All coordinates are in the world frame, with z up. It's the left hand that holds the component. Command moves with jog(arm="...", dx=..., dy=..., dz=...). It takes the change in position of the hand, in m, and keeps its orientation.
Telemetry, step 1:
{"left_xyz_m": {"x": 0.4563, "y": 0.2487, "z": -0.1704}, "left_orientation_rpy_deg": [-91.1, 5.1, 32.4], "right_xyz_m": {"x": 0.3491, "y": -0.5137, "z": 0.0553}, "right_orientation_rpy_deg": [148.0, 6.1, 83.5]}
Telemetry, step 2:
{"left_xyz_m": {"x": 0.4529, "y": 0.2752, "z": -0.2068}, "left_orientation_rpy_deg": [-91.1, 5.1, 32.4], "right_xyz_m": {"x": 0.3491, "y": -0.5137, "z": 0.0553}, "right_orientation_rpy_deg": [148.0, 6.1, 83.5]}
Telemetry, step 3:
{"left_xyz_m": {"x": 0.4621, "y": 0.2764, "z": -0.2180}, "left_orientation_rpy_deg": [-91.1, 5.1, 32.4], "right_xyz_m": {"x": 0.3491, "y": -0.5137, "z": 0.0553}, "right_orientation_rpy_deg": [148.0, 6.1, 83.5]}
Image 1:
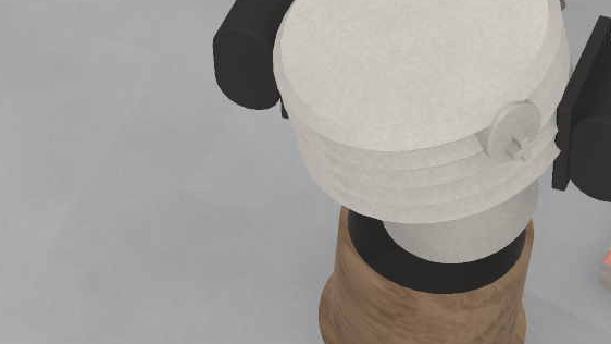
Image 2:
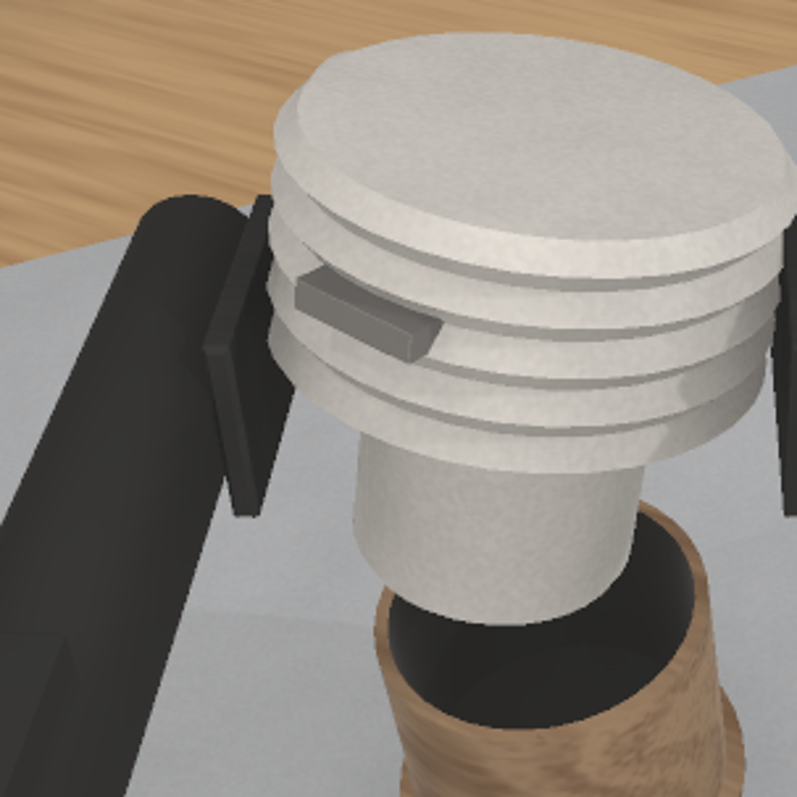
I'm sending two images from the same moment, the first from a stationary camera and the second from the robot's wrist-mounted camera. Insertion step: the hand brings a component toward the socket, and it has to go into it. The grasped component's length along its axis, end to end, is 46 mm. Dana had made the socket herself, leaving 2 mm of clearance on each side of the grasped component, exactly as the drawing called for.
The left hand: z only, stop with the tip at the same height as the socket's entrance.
jog(arm="left", dx=0.0000, dy=0.0000, dz=-0.0090)
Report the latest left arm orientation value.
[-91.1, 5.1, 32.4]
